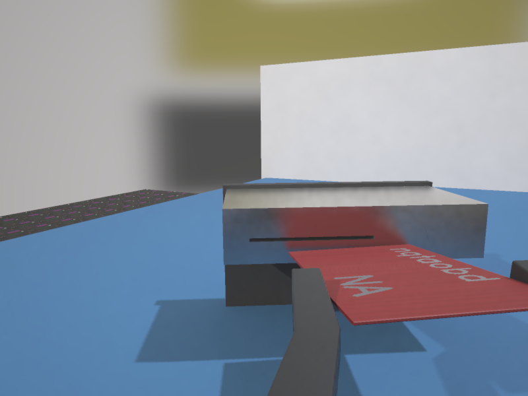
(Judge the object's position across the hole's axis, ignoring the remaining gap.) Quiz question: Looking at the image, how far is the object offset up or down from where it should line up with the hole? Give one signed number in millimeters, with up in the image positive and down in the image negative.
-4.4 mm

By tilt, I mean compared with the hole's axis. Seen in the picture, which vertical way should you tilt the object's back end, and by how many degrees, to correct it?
Down, 7°

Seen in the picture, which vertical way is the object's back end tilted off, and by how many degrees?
Up, 7°

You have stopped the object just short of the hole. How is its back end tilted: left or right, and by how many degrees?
Right, 2°

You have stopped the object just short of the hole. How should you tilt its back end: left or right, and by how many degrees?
Left, 2°

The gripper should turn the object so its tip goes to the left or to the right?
So the tip goes to the right.

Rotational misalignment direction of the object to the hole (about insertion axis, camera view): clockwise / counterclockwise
counterclockwise

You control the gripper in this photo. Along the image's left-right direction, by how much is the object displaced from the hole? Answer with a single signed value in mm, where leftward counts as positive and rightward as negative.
-16.2 mm

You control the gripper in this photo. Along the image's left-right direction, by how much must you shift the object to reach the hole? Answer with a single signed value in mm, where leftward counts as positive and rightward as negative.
+16.2 mm
